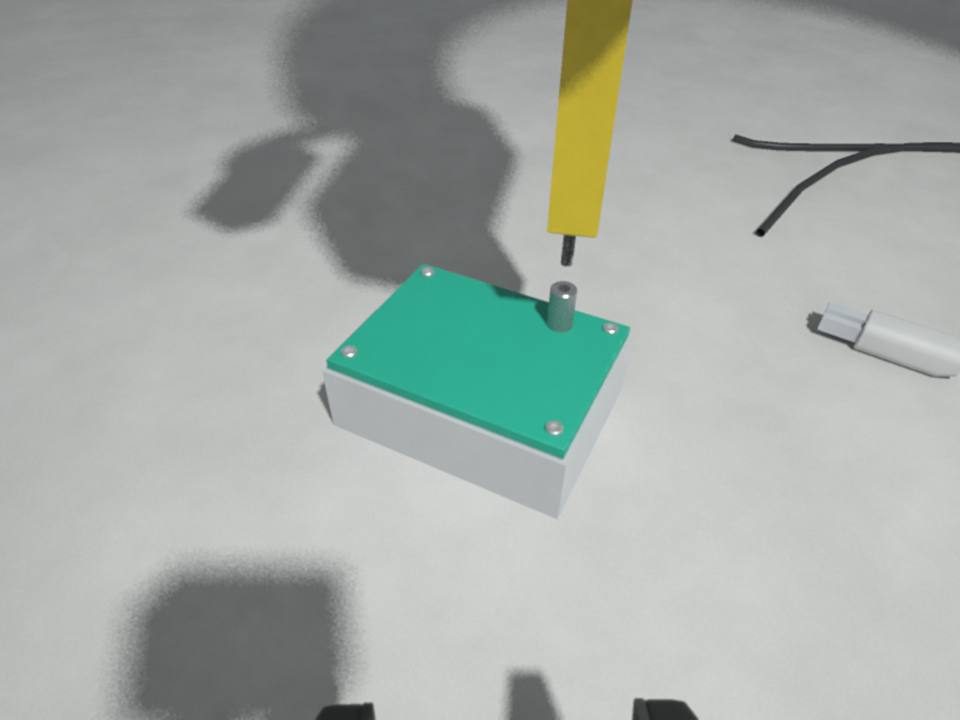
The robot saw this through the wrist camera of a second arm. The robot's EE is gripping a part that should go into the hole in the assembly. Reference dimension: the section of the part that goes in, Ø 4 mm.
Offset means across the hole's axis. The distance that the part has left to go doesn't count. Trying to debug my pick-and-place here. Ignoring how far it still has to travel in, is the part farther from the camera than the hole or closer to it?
Farther
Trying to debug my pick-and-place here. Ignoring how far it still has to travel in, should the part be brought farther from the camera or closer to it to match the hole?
Closer
